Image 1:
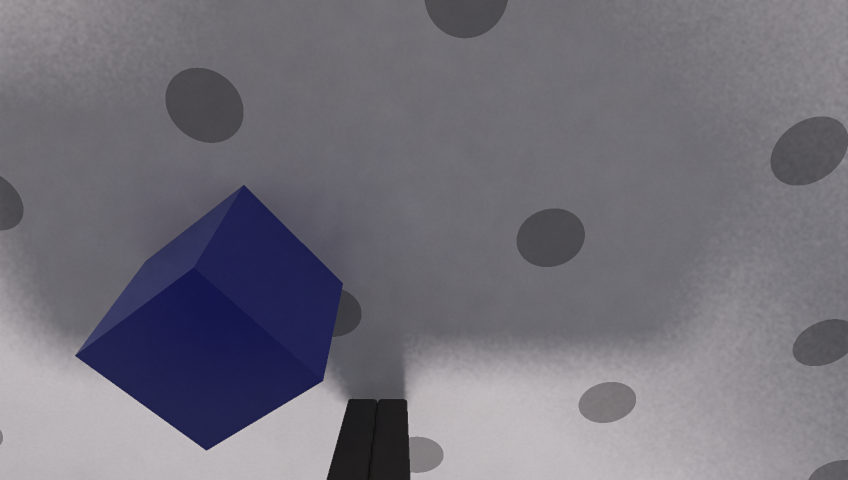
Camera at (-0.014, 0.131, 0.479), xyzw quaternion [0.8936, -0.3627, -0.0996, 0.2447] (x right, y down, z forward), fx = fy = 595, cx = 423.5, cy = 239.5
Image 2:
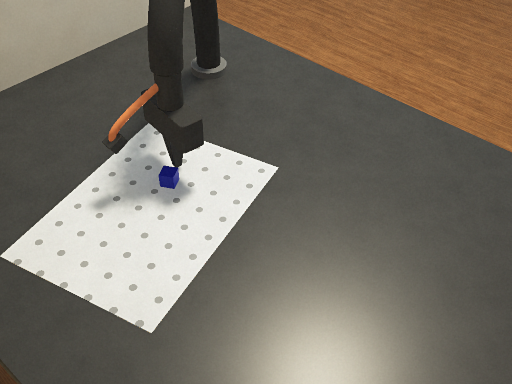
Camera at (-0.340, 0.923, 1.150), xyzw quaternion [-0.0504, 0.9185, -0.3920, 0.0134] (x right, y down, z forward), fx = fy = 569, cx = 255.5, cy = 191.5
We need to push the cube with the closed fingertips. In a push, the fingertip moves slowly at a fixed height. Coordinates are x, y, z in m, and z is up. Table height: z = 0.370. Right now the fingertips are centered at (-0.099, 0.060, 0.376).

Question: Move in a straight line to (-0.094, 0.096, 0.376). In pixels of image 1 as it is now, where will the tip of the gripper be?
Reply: (271, 320)

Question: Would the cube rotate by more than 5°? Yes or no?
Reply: No

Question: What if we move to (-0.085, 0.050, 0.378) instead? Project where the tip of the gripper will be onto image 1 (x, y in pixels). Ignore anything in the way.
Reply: (448, 412)

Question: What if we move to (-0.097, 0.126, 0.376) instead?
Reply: (146, 243)

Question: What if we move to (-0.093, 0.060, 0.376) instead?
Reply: (396, 403)
